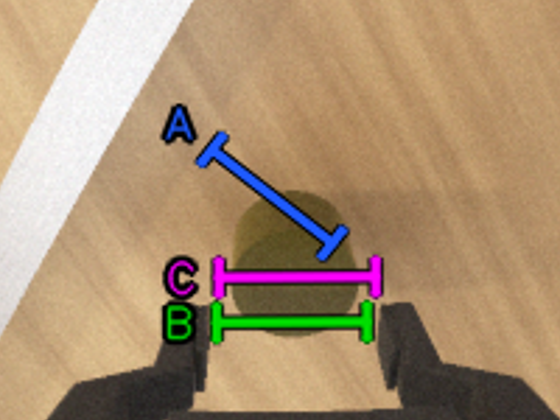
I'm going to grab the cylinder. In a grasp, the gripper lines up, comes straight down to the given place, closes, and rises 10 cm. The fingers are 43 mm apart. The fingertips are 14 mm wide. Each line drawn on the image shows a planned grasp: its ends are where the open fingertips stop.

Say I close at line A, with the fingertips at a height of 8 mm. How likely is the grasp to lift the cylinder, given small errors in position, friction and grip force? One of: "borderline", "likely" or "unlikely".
unlikely
